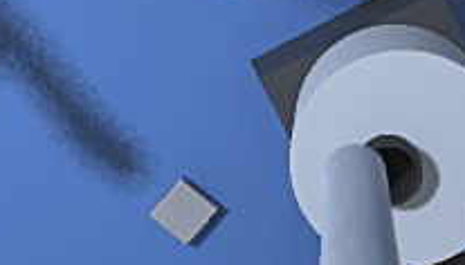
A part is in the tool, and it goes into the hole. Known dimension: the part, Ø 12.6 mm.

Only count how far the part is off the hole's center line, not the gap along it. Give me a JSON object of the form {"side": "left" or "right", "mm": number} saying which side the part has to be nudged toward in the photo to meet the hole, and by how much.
{"side": "right", "mm": 7.6}
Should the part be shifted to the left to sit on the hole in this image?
No
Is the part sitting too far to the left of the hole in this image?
Yes
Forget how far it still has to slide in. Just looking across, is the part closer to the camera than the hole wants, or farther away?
closer
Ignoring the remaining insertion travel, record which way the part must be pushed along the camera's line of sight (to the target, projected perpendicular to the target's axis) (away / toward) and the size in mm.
Away, 14.6 mm
